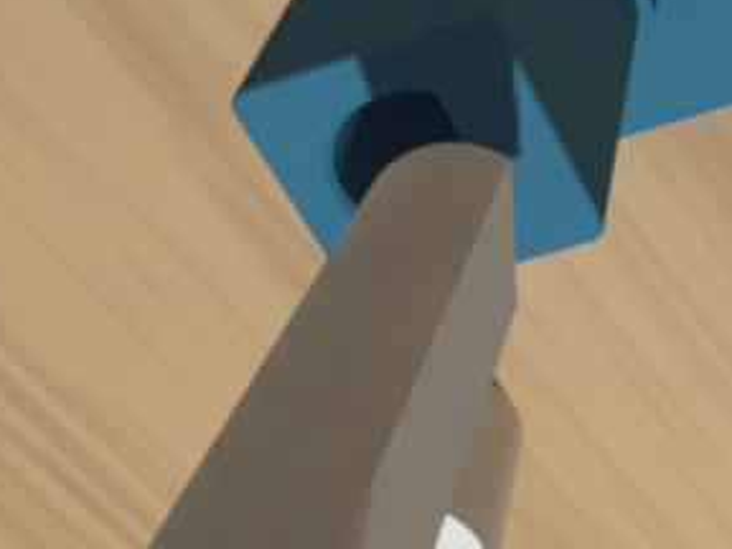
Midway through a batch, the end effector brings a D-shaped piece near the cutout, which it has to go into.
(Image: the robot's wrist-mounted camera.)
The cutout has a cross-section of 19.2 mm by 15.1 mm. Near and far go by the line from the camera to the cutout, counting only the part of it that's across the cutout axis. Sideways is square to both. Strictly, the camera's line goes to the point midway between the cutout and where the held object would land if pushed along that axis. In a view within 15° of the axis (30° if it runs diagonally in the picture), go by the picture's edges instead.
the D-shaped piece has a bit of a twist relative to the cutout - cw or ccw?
cw
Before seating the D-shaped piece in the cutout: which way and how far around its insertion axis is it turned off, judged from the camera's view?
clockwise 20.1°
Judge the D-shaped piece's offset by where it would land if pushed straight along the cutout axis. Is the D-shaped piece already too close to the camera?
Yes
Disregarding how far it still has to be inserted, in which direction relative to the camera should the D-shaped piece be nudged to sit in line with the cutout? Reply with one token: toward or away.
away
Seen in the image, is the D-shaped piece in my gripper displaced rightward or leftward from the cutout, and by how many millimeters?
Rightward, 5.6 mm
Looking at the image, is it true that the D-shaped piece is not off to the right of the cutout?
No
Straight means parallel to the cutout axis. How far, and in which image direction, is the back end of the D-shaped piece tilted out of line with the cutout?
4.1° to the left
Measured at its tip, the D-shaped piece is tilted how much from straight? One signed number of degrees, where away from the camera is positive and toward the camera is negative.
+11.9°
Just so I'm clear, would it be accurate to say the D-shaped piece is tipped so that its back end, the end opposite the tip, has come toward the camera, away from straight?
Yes
